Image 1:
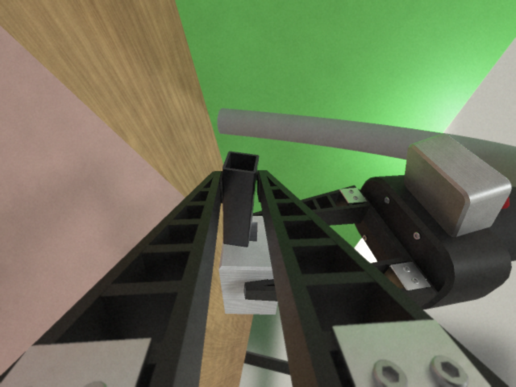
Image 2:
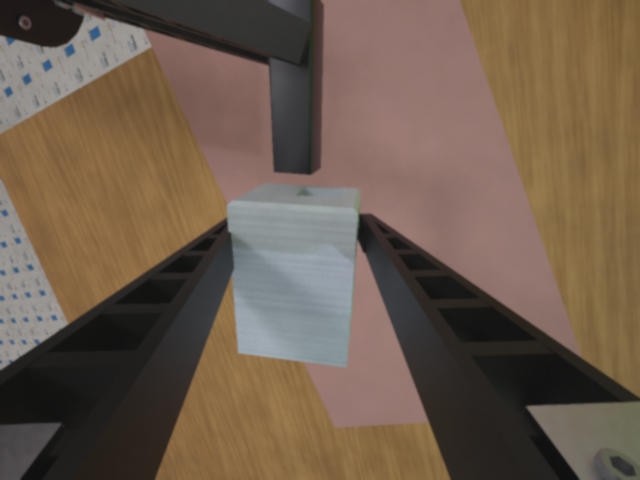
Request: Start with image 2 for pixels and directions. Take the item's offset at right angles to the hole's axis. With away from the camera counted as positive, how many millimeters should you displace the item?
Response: -5.7 mm

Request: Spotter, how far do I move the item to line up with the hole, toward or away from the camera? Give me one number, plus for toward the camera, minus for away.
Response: +5.7 mm

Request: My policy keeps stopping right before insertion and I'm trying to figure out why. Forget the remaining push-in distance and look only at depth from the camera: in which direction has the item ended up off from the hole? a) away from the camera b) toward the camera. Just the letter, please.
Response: a

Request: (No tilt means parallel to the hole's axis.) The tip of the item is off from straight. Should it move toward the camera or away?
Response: toward

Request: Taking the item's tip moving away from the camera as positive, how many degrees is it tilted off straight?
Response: 4°

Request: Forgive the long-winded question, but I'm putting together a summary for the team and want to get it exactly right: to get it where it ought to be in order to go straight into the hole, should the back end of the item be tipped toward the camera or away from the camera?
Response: Away

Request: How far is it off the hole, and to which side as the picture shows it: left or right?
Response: 8.8 mm to the left

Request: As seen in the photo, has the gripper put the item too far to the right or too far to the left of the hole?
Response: It has put it too far to the left.
